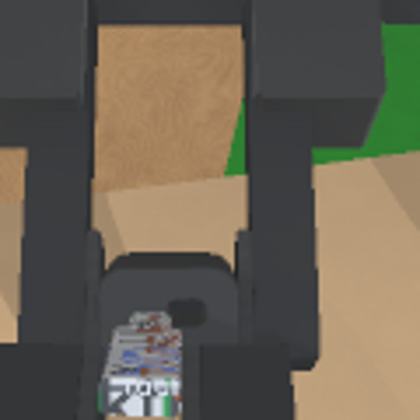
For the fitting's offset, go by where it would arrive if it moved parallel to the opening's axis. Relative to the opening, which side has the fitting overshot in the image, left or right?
Left
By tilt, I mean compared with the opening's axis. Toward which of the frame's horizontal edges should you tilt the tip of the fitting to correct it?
Toward the bottom edge
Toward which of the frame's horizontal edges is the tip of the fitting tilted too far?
Toward the top edge
